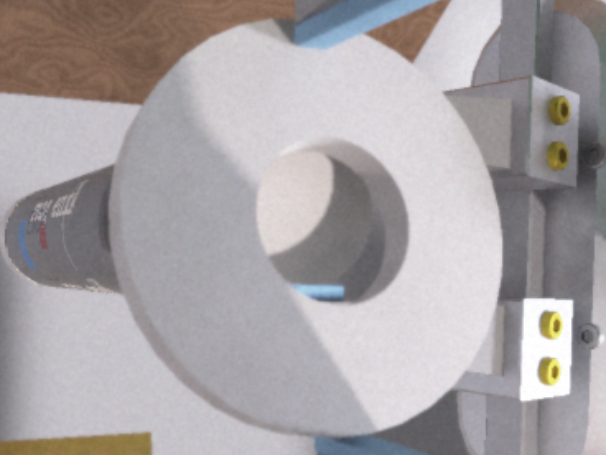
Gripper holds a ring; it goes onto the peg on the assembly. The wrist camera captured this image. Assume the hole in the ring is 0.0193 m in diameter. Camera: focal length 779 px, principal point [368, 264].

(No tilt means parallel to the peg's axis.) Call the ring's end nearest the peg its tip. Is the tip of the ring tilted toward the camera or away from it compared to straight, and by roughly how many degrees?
Away from the camera, 2°
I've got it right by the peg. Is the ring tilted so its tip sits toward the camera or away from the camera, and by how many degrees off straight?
Tip away from the camera, 2°
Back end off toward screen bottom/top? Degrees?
Toward screen top, 11°
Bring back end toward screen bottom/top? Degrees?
Toward screen bottom, 11°
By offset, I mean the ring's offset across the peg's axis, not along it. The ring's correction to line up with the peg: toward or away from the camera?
Away
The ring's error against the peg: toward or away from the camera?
Toward
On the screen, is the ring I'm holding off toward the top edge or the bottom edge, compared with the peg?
bottom
